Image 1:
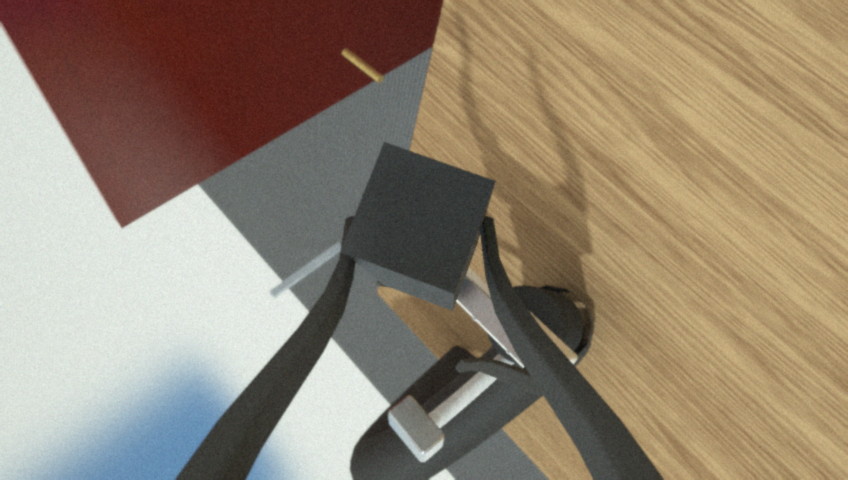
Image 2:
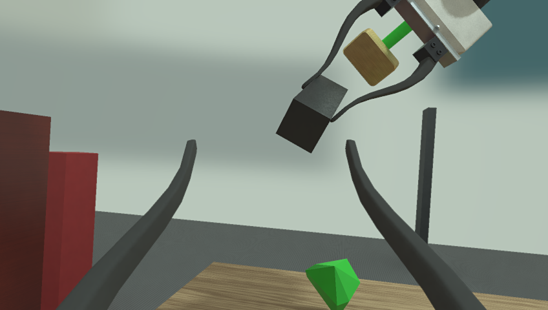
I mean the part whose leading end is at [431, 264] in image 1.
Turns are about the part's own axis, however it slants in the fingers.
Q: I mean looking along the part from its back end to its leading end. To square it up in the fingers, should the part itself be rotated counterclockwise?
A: Yes
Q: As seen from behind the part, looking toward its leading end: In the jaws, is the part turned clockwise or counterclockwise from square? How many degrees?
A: Clockwise, 21°
